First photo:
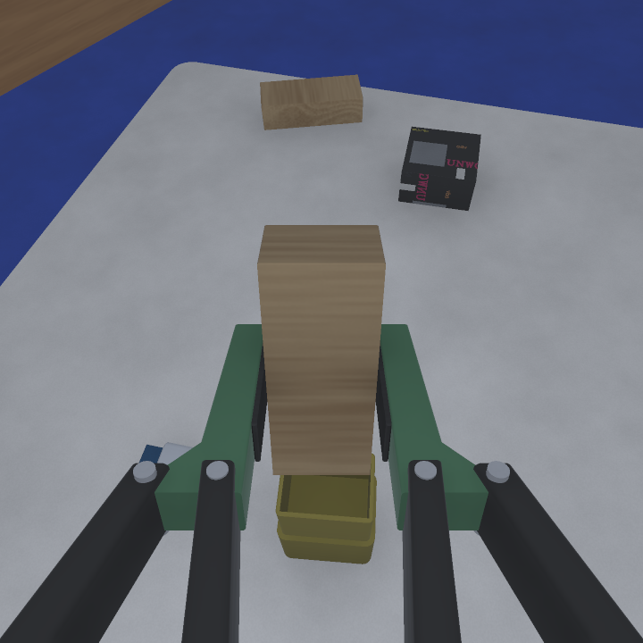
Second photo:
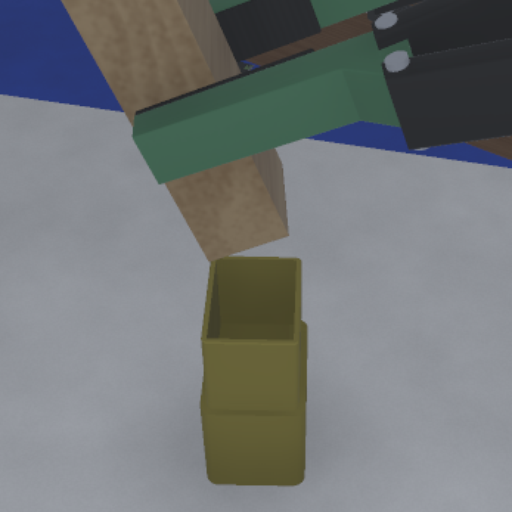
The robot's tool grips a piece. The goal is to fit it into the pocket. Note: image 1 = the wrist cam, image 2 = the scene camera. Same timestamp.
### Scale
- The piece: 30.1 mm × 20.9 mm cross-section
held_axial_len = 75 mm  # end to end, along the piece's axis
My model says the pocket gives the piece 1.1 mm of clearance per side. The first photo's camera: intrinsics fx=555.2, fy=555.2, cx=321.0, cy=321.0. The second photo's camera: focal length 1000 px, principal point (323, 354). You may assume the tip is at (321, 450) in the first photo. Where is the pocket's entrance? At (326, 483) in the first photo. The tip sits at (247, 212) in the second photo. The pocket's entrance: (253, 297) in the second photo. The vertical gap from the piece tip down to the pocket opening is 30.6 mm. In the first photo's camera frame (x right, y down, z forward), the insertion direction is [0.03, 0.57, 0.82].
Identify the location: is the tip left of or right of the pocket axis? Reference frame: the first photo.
left
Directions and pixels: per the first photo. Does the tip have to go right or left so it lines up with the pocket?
right
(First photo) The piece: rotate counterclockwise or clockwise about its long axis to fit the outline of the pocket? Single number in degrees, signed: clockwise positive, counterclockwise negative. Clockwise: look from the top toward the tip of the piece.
5.1
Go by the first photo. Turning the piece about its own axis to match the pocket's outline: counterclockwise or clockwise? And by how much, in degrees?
clockwise, 5.1 deg
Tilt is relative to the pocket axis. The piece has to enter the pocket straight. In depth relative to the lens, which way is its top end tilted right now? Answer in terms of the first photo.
Away from the lens
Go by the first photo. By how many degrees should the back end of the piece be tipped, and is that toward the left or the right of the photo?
2.7°, toward the left.
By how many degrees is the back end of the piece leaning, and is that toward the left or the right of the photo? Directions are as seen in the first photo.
2.7°, toward the right.
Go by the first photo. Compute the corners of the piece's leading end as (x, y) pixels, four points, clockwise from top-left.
(277, 426), (365, 426), (369, 475), (273, 475)
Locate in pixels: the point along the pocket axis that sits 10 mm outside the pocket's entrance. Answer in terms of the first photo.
(326, 473)
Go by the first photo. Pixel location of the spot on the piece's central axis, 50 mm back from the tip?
(321, 325)
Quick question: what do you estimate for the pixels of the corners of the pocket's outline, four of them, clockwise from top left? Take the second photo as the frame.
(216, 258), (296, 260), (293, 340), (206, 338)
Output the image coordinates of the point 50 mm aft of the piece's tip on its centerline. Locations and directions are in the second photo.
(161, 41)
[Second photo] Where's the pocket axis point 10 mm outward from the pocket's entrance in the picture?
(252, 270)
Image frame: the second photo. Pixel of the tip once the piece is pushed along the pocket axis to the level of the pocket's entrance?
(250, 300)
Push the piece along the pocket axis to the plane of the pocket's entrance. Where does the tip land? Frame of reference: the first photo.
(323, 481)
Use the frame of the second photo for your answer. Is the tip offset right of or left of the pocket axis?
left
